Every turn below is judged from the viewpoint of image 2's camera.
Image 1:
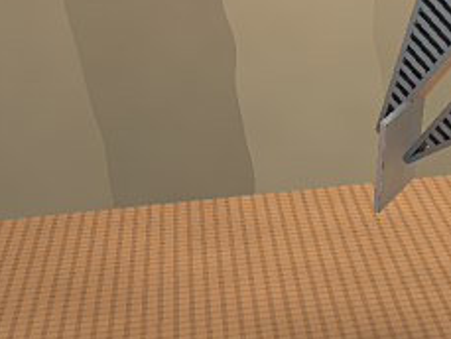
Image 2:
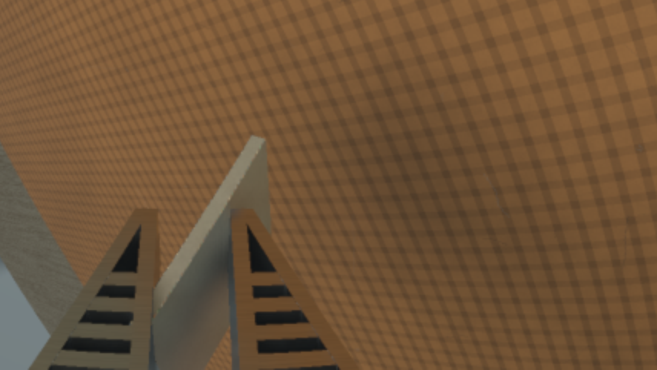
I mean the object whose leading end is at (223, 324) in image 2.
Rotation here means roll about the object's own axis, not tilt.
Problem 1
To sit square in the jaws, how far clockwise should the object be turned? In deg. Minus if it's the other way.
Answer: -28.6
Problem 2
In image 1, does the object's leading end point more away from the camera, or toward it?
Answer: toward
